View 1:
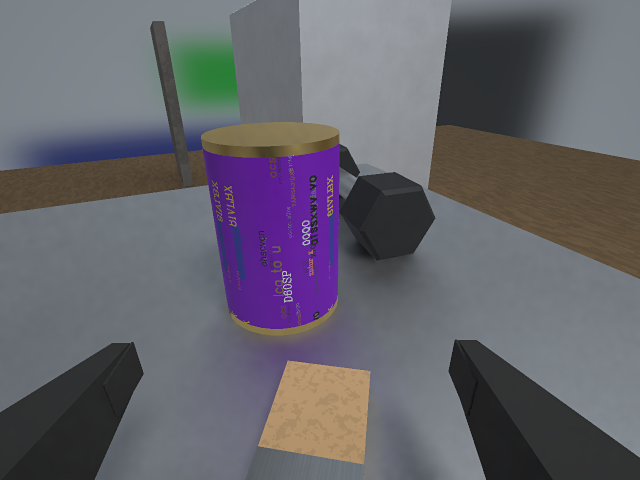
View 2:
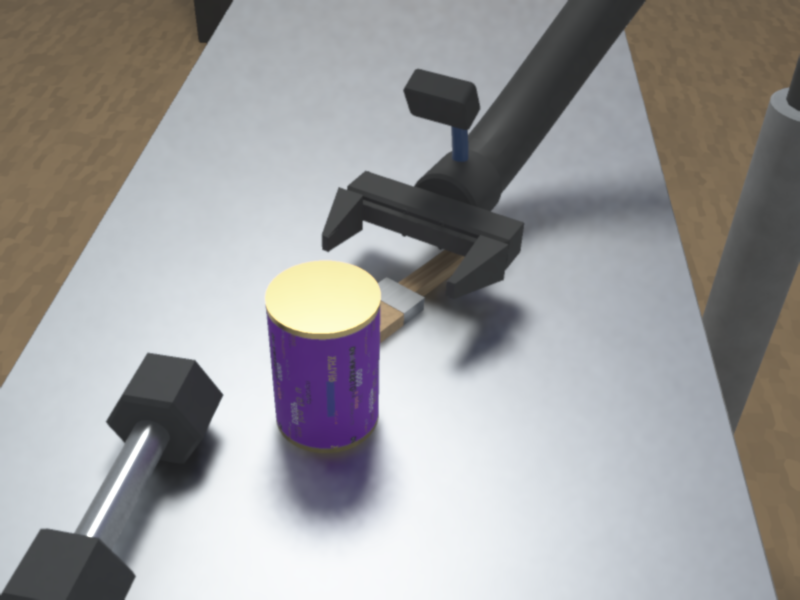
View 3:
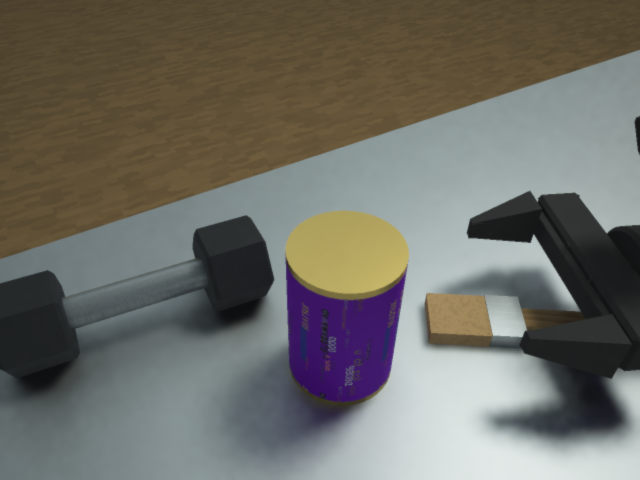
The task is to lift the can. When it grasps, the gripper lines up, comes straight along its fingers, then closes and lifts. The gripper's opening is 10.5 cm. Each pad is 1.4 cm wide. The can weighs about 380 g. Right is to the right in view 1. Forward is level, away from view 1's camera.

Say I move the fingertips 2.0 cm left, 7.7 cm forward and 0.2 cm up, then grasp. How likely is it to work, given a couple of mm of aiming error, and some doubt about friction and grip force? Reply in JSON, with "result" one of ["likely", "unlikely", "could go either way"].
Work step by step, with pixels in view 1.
Open fingertips: (166, 248) and (364, 245)
Their height above the table: 5.7 cm
Way in: clear.
The fingers overlap it by 0.4 cm from their tips.
They meet a corner or a slope.
That's too steep for friction to hold.
Answer: {"result": "unlikely"}
